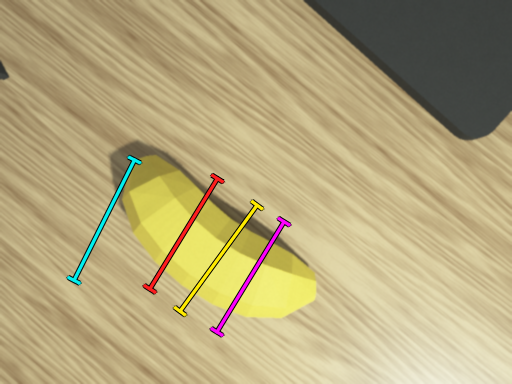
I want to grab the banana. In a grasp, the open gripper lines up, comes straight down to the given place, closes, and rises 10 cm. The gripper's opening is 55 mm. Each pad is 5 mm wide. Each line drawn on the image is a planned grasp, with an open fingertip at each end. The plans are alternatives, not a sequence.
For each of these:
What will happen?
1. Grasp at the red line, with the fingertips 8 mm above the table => It's held firmly, and lifts cleanly.
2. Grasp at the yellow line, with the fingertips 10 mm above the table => It's held firmly, and lifts cleanly.
